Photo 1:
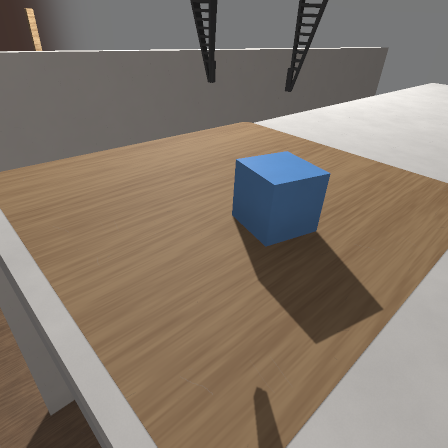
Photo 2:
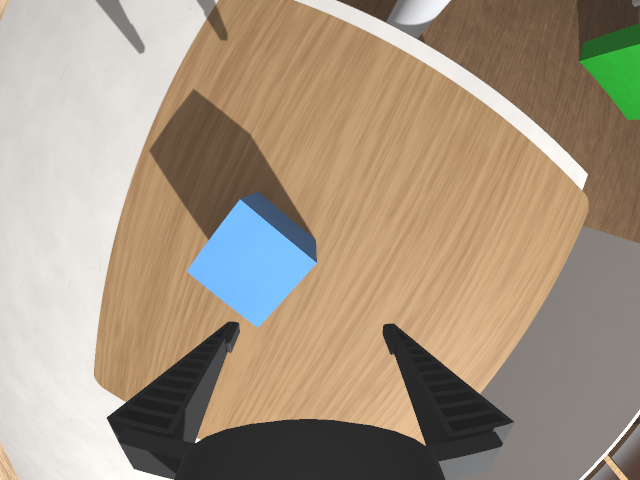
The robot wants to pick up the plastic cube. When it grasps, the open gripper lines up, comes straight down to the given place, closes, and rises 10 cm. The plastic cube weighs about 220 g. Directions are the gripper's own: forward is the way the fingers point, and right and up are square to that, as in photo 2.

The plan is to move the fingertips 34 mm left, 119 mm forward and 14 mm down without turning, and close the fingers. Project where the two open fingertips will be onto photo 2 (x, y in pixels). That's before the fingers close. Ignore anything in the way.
(233, 270) and (310, 272)

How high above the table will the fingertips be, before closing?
8 mm

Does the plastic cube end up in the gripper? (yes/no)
no

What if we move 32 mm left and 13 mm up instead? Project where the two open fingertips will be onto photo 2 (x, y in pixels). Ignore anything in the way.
(173, 298) and (314, 304)

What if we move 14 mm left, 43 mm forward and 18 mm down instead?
(235, 317) and (343, 320)

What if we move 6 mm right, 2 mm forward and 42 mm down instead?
(258, 392) and (383, 393)

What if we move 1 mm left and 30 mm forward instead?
(249, 300) and (369, 302)
